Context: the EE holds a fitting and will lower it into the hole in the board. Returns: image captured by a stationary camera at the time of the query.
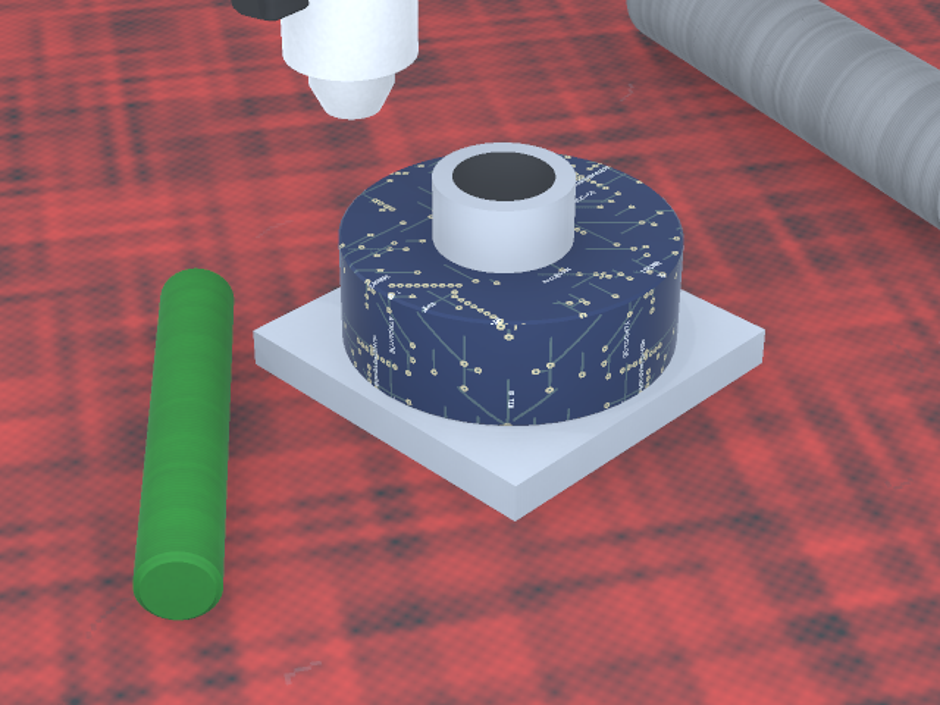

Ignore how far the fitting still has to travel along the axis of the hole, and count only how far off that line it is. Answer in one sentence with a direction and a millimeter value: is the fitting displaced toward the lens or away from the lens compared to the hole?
It is displaced 24 mm away from the lens.
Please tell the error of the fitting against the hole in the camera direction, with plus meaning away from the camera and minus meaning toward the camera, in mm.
+24 mm
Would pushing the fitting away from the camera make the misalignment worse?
Yes
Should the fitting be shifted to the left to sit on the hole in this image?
No
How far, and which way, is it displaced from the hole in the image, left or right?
23 mm left
